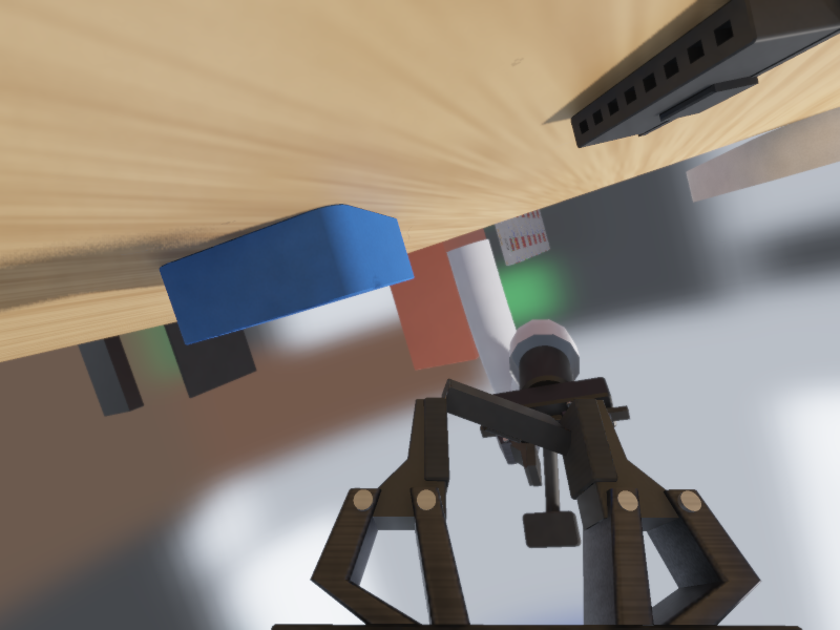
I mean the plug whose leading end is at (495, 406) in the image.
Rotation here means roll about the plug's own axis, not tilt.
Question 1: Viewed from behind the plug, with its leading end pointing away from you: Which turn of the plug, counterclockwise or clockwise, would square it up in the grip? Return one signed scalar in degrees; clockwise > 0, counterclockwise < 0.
-20

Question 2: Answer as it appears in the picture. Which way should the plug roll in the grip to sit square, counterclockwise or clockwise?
counterclockwise

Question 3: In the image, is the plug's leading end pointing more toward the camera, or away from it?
away
